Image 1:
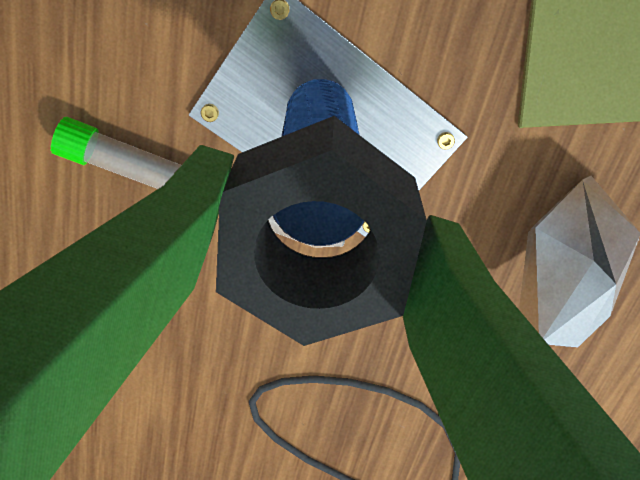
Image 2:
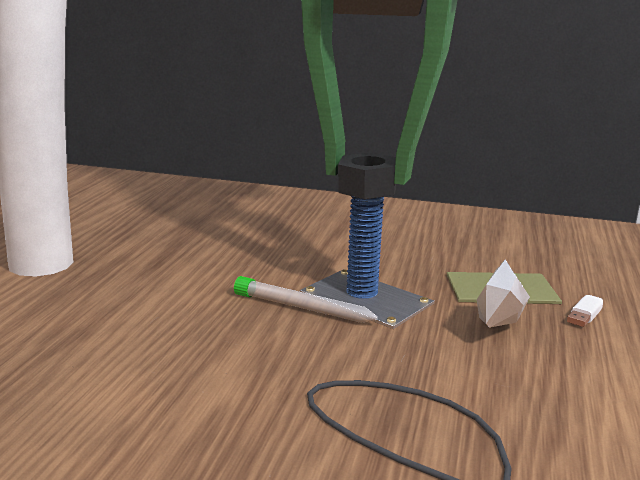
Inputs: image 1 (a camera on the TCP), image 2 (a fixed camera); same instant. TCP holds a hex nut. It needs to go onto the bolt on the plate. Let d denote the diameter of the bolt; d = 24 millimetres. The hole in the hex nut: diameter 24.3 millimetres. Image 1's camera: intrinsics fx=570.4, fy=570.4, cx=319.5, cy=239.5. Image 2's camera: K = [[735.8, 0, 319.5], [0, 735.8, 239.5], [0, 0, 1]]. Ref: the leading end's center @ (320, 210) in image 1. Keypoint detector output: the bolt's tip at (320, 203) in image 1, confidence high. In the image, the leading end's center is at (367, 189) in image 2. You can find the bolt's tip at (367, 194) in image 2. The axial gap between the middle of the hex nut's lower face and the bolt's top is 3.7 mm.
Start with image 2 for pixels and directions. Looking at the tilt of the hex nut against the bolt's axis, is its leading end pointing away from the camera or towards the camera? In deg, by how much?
away, 0.9°
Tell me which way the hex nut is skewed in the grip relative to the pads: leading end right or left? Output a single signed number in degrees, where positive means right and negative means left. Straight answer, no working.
2.0
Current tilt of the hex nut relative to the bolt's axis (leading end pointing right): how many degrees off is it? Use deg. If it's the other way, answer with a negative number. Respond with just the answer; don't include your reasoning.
2.3
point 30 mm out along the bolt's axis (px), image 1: (320, 272)
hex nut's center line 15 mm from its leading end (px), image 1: (317, 244)
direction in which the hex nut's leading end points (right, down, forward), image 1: [0.04, -0.49, 0.87]
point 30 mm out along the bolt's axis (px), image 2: (369, 152)
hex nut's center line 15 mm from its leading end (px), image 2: (368, 168)
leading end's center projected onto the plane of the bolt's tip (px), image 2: (367, 194)
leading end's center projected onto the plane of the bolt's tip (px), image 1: (320, 203)
